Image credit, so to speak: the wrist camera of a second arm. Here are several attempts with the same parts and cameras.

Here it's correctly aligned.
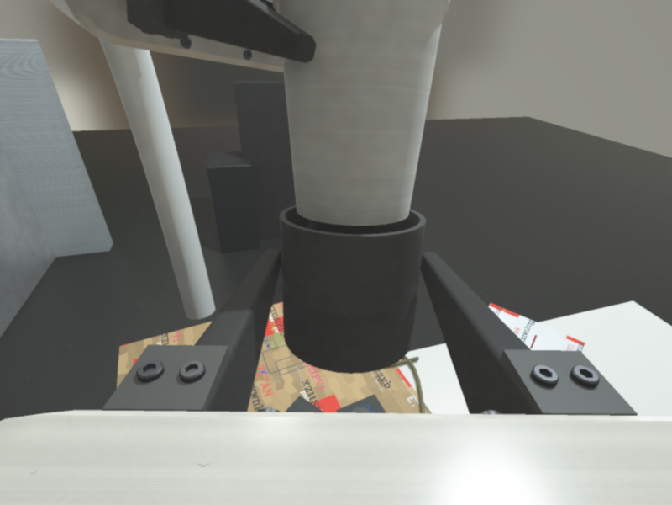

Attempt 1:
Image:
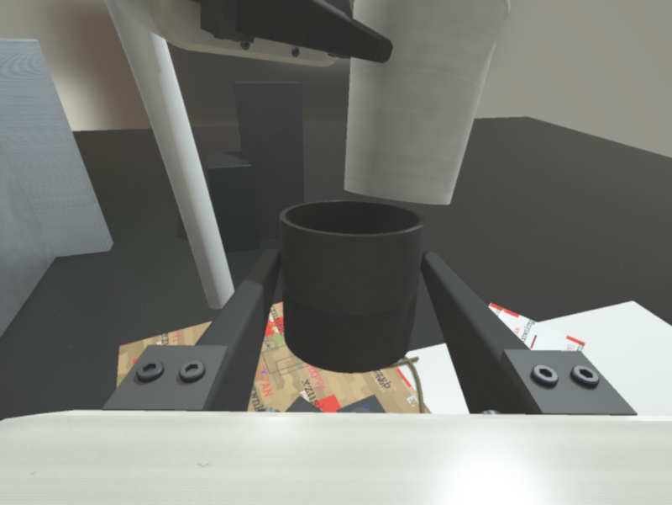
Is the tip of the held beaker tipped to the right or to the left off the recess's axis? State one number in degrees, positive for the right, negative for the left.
-5
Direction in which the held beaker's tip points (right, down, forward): [-0.12, 0.96, 0.25]
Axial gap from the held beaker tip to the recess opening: 6.5 mm

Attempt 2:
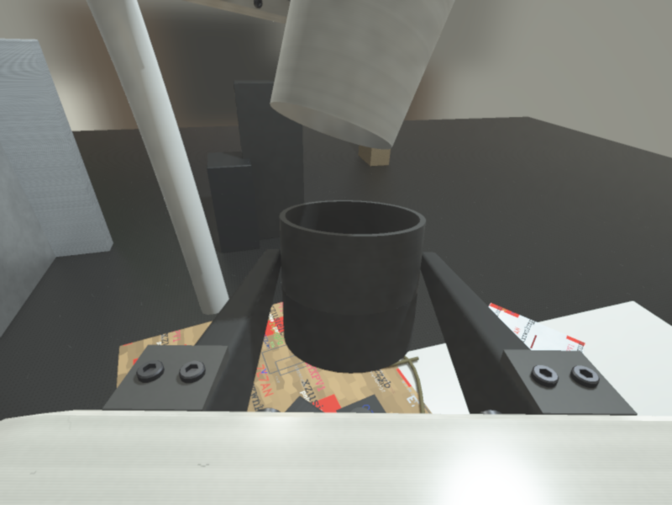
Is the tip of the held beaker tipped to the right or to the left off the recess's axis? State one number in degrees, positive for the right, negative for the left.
-17
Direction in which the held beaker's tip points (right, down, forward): [-0.32, 0.93, 0.18]
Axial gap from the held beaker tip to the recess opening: 33.3 mm

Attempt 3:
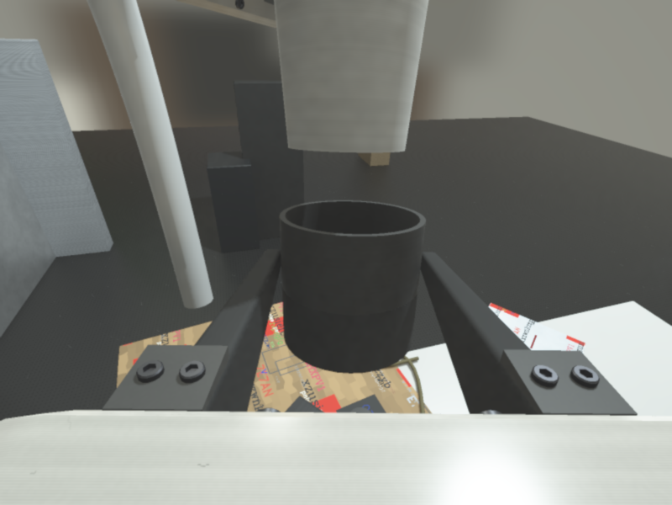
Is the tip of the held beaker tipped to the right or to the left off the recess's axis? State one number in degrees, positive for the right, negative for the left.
0
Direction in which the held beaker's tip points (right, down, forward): [-0.02, 0.94, 0.34]
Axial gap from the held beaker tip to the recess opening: 25.8 mm

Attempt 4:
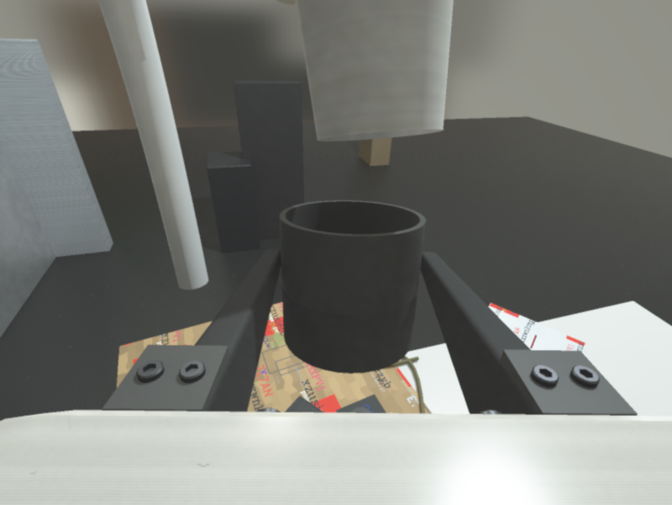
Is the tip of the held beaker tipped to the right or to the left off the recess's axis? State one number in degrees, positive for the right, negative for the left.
6
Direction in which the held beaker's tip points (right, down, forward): [0.07, 0.96, 0.26]
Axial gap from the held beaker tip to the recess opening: 31.0 mm

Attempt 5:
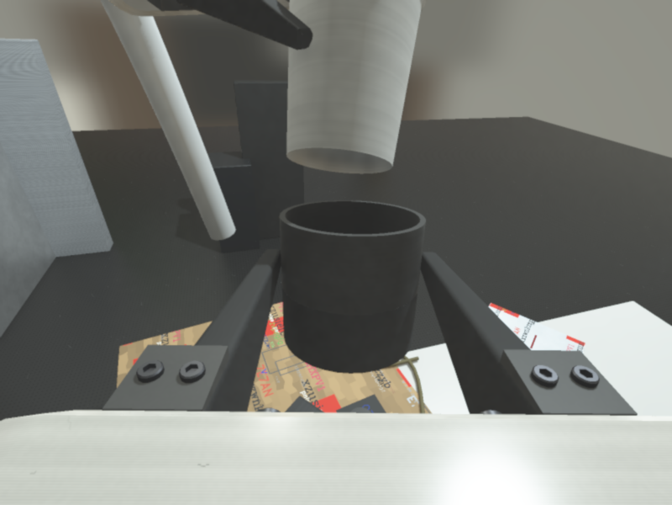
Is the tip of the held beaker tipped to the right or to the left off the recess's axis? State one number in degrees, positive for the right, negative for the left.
-4
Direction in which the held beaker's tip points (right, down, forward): [-0.10, 0.99, 0.04]
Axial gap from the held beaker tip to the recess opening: 19.3 mm

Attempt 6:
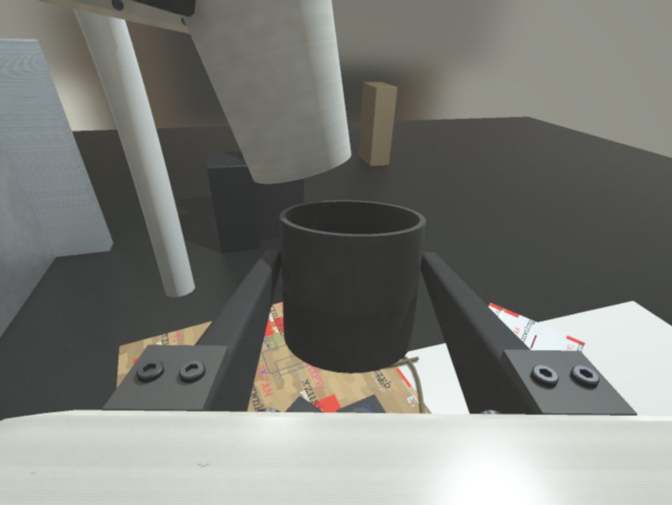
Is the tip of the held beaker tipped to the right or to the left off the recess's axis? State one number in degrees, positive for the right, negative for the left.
14
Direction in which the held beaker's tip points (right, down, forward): [0.22, 0.86, 0.47]
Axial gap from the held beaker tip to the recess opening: 17.0 mm

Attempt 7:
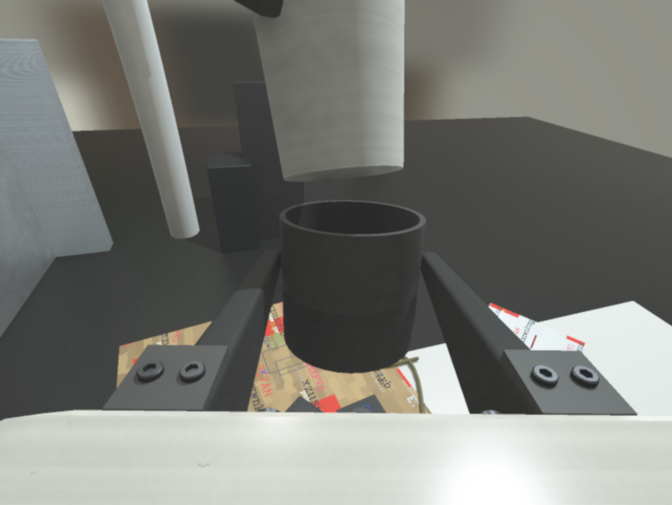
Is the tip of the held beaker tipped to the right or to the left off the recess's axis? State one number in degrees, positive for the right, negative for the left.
7
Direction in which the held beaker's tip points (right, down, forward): [0.09, 0.99, 0.13]
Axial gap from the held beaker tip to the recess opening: 16.7 mm
